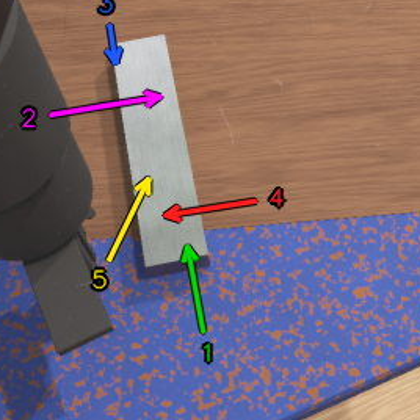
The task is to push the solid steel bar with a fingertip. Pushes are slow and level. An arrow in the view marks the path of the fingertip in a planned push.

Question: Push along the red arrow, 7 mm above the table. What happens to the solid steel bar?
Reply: It slides, and turns clockwise by about 20° (seen from above).
